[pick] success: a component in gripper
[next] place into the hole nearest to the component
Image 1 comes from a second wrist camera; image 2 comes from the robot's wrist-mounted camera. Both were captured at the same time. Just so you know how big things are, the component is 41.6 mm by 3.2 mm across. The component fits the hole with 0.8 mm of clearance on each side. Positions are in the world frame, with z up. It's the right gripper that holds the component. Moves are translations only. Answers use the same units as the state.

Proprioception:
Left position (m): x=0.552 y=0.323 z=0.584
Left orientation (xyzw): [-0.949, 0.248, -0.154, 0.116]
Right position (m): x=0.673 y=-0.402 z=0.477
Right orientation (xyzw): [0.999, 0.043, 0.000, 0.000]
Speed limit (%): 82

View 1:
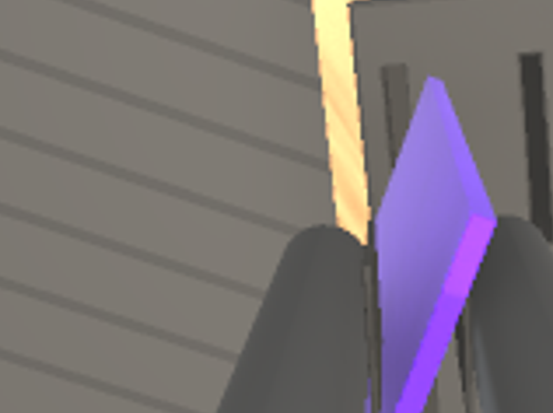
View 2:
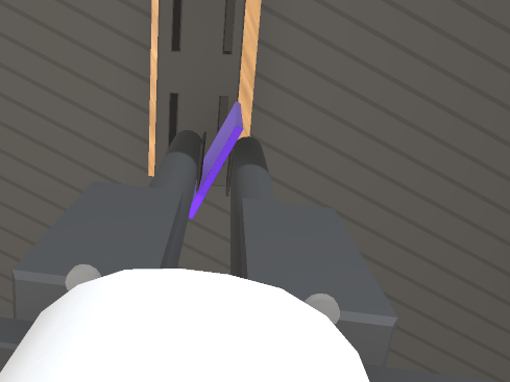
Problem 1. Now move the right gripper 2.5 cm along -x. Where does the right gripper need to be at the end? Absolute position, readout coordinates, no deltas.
x=0.648 y=-0.402 z=0.477
